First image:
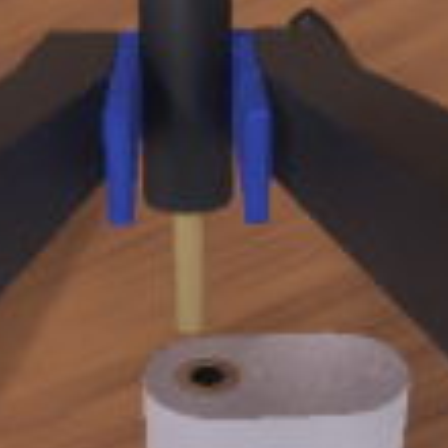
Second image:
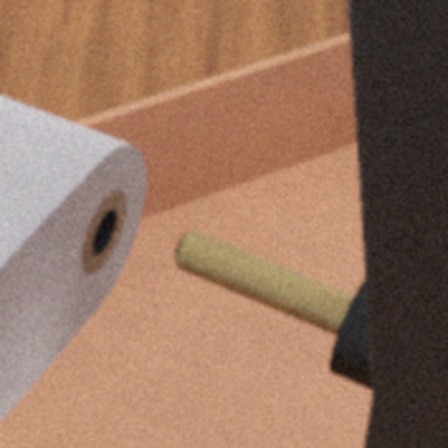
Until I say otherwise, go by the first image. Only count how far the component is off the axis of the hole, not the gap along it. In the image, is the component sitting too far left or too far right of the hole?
Left
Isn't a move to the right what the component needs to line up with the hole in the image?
Yes
